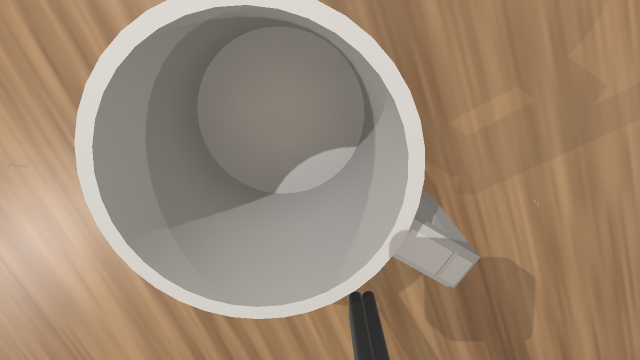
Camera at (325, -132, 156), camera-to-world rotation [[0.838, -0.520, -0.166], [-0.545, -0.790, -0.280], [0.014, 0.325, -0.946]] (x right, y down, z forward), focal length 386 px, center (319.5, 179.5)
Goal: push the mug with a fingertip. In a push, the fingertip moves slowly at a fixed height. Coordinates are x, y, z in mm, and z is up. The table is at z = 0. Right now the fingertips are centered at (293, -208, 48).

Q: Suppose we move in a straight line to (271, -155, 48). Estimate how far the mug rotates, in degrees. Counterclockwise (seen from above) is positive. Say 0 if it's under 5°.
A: -30
